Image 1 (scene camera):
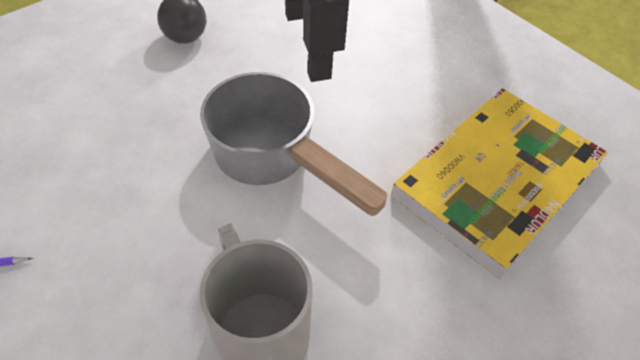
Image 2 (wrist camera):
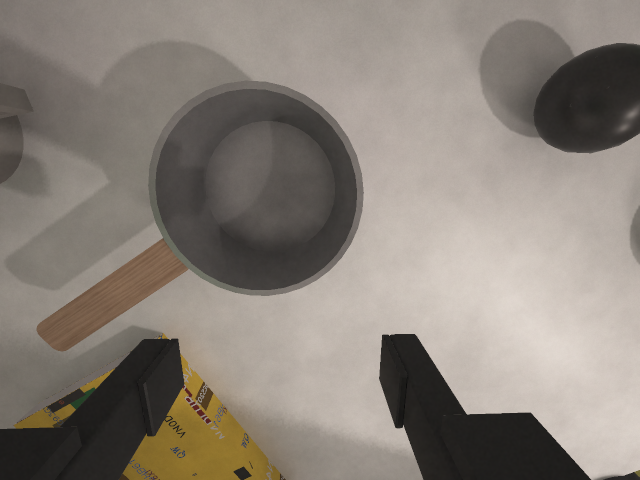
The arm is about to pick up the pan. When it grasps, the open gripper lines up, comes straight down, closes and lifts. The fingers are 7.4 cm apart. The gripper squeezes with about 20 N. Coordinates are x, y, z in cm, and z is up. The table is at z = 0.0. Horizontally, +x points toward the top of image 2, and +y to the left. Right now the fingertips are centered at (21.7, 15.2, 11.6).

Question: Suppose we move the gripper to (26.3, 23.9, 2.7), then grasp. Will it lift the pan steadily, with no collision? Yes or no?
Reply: Yes
